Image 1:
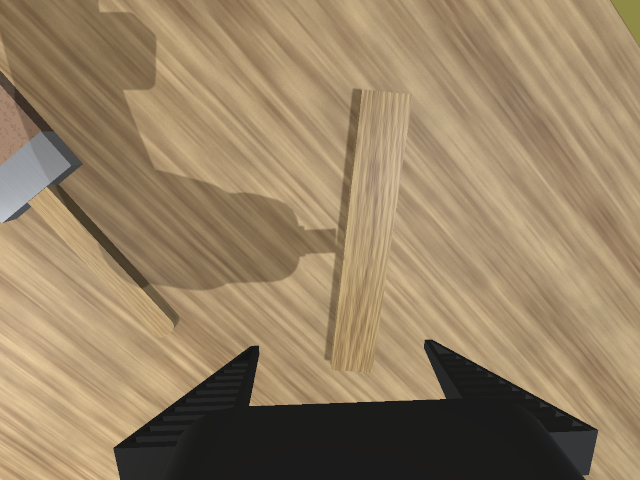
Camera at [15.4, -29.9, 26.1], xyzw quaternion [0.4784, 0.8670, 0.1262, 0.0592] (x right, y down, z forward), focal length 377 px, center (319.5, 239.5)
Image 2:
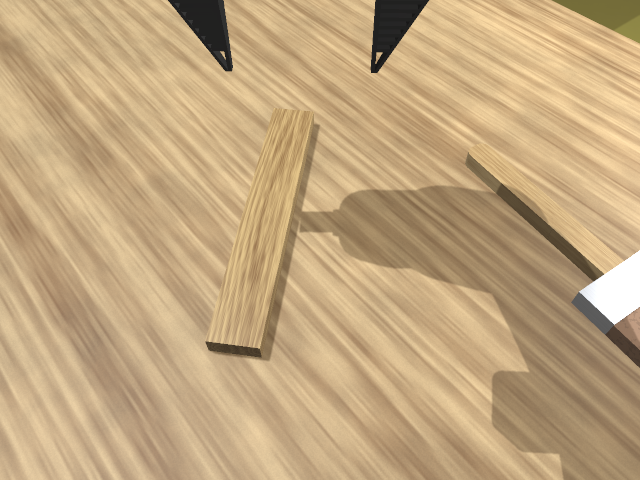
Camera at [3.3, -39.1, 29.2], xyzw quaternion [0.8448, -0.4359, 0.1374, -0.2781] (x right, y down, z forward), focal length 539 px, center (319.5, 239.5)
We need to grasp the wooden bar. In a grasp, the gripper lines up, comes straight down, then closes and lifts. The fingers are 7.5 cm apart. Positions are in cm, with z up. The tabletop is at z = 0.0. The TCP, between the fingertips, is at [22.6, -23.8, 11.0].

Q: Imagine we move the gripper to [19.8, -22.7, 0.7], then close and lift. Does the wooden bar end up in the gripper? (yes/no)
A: yes

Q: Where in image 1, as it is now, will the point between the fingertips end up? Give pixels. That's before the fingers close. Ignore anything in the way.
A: [366, 243]

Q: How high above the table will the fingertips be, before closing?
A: 0.7 cm

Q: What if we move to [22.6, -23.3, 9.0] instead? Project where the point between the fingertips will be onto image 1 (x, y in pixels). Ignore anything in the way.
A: [347, 329]

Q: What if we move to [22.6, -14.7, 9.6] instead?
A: [483, 411]

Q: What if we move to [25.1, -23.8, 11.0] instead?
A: [312, 386]

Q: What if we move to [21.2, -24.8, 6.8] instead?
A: [336, 276]
